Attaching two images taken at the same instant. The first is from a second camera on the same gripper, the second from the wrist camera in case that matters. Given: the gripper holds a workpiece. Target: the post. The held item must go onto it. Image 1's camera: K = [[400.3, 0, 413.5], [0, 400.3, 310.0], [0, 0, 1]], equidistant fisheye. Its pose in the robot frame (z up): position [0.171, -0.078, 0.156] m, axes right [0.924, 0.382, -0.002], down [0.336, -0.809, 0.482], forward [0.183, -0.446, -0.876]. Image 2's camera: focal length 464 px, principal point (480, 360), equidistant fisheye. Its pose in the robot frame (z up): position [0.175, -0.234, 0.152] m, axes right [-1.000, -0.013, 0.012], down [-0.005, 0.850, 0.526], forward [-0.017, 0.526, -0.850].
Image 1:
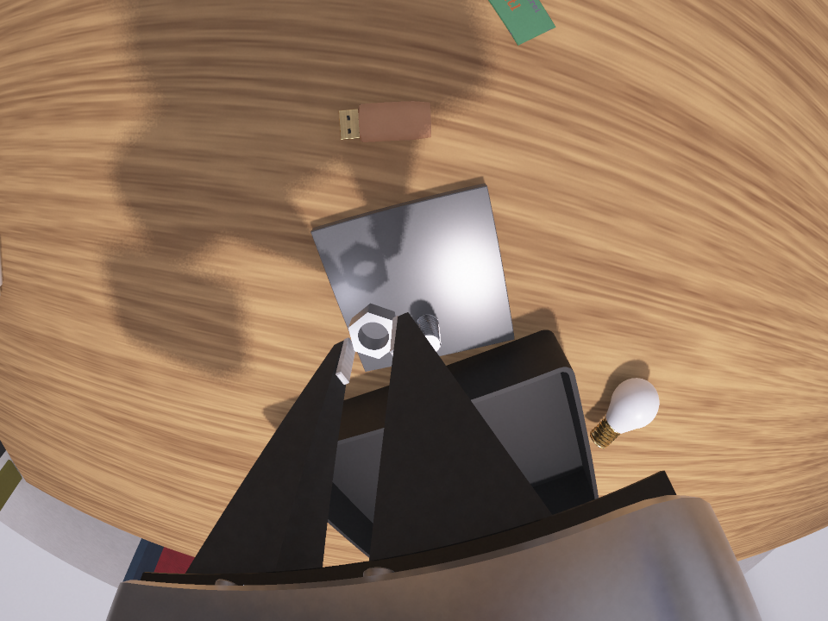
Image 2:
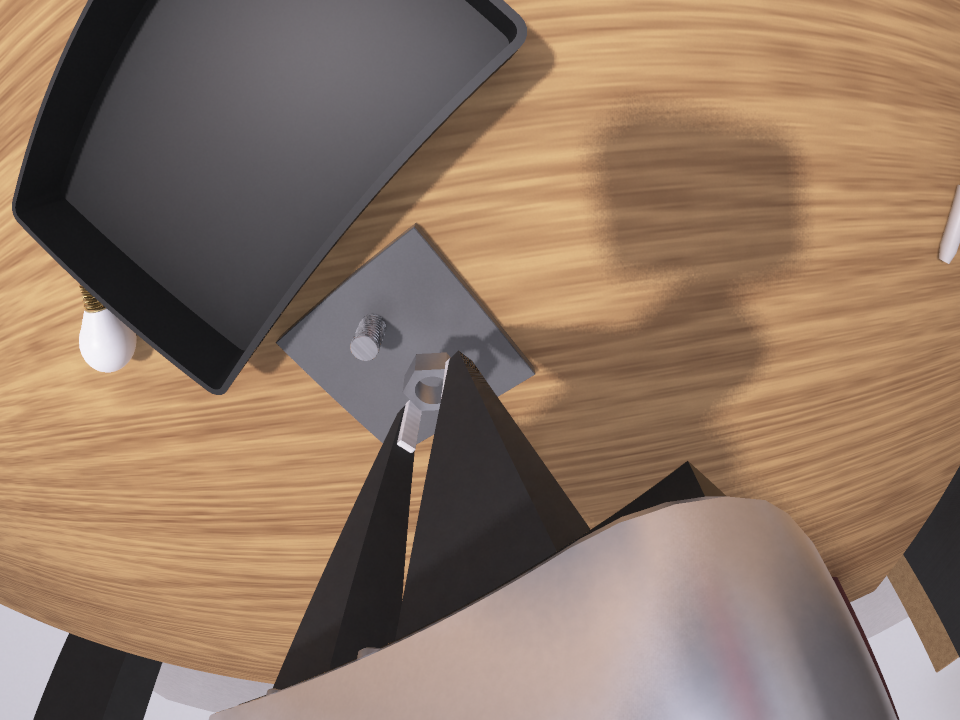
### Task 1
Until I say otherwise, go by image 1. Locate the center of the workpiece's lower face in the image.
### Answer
(375, 325)
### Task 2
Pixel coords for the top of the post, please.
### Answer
(428, 344)
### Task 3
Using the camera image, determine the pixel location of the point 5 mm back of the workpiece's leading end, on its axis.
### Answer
(374, 331)
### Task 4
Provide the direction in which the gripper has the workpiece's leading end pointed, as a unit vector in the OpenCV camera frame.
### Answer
[0.01, -0.40, 0.92]
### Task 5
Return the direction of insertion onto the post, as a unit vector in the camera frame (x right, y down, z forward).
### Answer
[0.00, -0.48, 0.88]
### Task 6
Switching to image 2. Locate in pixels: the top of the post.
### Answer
(364, 349)
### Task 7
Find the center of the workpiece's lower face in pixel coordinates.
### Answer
(433, 373)
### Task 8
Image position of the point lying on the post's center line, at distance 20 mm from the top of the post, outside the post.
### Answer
(350, 383)
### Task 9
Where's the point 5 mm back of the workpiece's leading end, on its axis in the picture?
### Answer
(433, 383)
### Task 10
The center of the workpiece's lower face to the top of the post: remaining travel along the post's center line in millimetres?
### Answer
7.2 mm
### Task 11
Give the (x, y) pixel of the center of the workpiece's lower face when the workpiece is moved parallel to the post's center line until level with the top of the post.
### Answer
(435, 361)
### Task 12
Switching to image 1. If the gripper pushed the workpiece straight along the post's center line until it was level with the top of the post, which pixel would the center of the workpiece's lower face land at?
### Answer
(377, 316)
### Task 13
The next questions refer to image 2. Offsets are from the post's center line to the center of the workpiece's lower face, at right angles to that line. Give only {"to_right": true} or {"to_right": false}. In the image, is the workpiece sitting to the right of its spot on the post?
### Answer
{"to_right": true}
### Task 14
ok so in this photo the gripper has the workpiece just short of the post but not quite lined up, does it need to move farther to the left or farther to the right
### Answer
farther to the left
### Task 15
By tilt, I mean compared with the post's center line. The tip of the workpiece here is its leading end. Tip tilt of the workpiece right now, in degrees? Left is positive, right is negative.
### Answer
+4°
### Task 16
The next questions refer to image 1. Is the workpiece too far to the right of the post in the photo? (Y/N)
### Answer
N
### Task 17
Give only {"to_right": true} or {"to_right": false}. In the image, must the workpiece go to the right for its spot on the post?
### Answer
{"to_right": true}
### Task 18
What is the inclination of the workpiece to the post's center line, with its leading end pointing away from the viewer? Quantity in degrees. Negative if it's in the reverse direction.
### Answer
5
